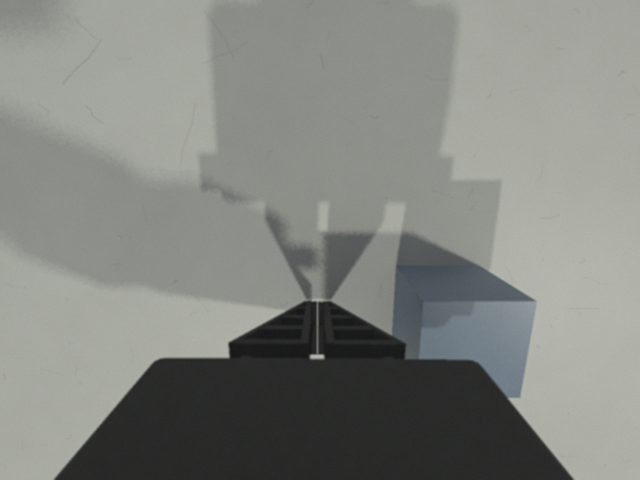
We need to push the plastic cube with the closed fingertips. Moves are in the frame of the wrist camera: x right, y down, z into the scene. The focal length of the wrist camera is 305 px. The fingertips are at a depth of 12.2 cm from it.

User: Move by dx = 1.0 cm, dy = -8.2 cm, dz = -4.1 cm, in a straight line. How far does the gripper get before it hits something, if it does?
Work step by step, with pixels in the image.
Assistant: Path of the gripper's tip: (317, 315) to (353, 46)
Height above the table: 0.9 cm to 2.9 cm
Nothing is in the way.
Answer: All the way

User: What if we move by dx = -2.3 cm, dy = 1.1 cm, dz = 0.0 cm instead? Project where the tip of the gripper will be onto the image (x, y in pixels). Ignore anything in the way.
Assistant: (260, 343)

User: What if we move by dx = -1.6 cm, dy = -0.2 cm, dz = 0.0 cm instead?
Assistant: (277, 310)

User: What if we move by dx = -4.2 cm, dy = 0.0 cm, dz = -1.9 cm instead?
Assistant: (193, 328)
